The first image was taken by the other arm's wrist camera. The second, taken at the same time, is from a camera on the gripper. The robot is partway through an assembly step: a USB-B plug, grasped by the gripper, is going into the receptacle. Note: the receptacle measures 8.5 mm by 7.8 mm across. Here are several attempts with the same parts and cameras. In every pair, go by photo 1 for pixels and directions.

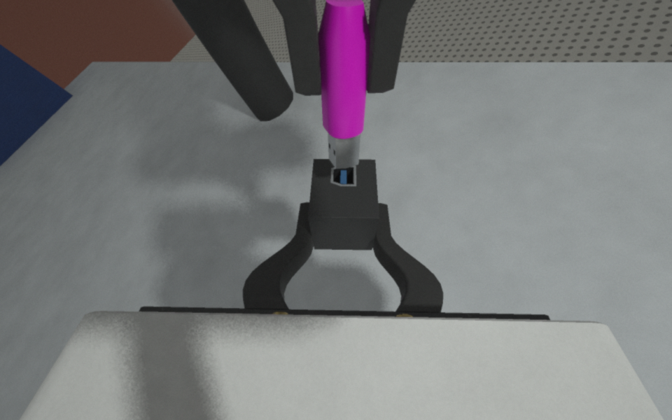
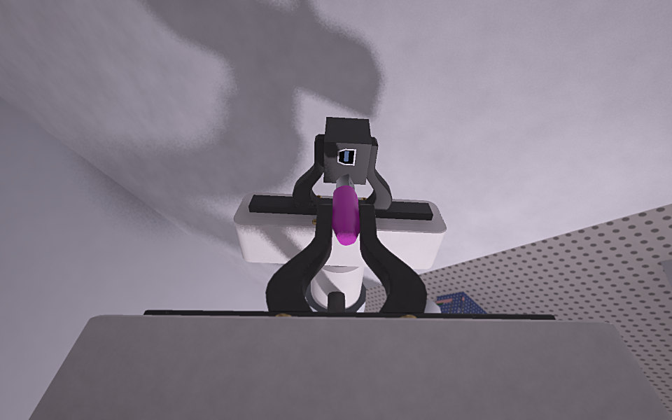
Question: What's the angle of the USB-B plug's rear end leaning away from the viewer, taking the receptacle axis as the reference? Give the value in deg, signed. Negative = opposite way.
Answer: +8

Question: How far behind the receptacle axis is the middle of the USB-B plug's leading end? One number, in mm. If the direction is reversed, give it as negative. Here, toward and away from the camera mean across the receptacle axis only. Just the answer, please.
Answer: -6

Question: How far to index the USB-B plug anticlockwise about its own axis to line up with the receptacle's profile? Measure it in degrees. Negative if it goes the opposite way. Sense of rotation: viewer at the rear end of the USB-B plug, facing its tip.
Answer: -27
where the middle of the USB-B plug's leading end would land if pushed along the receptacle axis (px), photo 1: (342,187)
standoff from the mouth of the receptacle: 14 mm

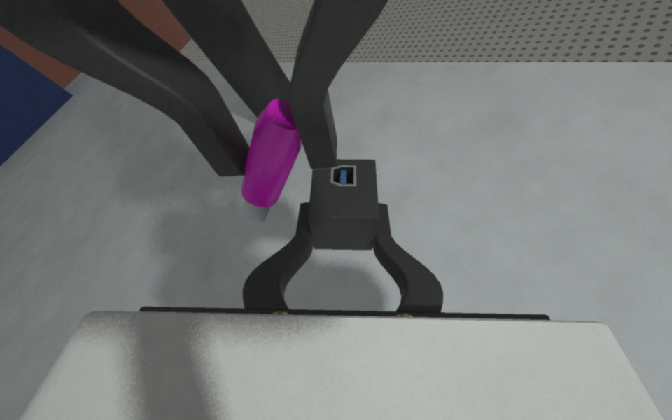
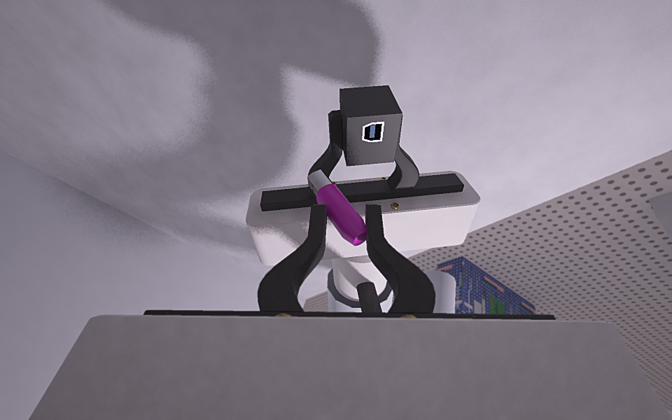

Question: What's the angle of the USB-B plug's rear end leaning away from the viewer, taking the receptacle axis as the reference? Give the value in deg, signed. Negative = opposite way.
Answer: -8

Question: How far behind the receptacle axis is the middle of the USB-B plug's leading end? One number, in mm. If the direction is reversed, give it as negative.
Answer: -12

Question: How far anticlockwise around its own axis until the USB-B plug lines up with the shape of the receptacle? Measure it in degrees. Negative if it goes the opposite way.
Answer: 0
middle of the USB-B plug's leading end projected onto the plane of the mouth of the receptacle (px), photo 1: (259,217)
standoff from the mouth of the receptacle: 5 mm

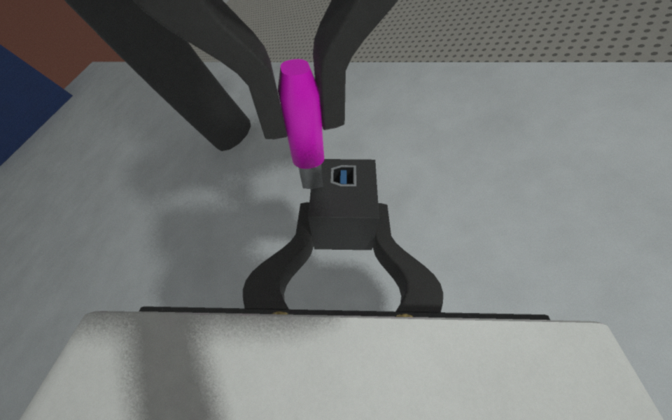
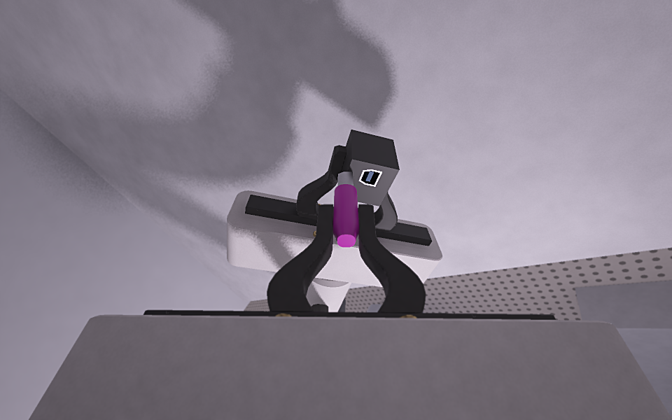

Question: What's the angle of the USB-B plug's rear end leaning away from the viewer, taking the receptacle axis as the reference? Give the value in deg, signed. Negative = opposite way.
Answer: +4

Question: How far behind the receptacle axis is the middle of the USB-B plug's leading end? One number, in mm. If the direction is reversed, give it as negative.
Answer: -2

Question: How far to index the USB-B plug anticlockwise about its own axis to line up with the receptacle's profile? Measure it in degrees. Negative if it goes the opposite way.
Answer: -16
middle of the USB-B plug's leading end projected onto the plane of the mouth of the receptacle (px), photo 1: (311,182)
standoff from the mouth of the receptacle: 0 mm
